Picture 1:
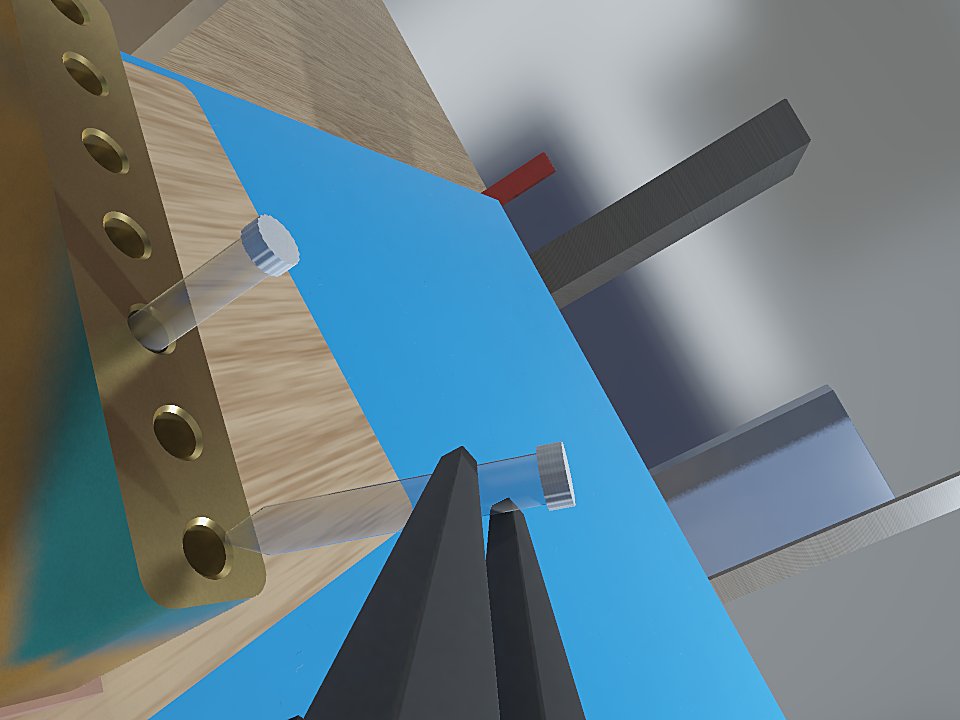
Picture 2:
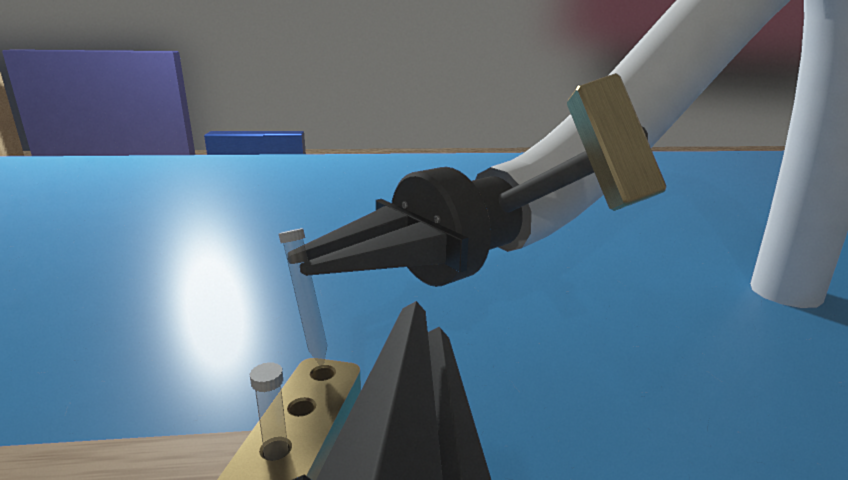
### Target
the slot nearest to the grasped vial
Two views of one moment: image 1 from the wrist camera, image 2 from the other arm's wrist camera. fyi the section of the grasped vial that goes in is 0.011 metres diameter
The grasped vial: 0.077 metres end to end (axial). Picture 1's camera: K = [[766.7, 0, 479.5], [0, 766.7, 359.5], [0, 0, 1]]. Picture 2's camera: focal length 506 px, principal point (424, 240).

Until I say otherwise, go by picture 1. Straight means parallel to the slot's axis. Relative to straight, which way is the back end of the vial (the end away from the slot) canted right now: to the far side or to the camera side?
Far side
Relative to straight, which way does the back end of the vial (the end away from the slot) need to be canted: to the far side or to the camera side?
Camera side
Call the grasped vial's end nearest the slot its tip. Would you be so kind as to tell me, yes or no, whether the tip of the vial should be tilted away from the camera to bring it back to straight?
Yes
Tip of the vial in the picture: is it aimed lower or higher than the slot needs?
higher
